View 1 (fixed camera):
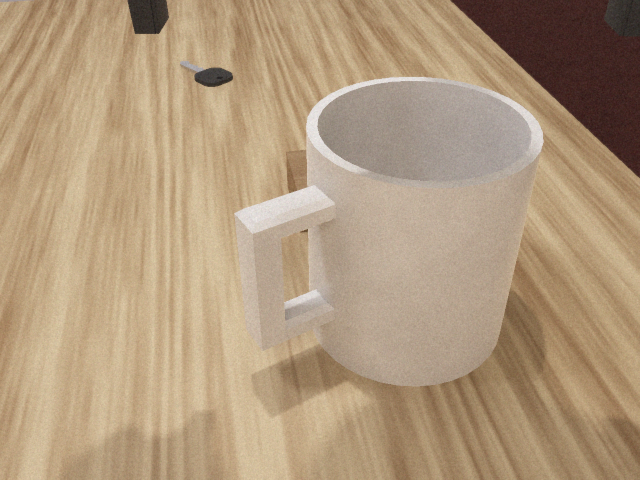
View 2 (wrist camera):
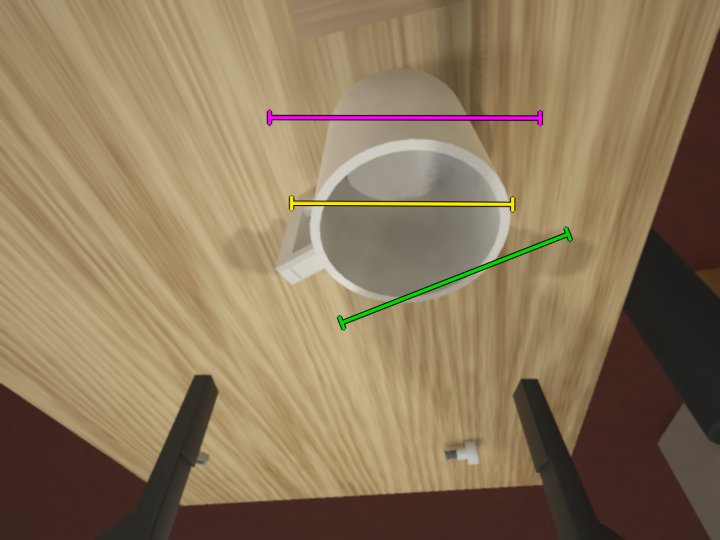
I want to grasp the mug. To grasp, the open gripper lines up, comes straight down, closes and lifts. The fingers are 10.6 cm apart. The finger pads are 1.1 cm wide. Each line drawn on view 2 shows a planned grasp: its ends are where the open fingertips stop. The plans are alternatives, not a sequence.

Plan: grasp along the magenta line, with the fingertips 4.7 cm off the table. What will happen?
It slips out as the fingers close.

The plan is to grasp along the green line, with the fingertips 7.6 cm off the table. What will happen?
It slips out as the fingers close.
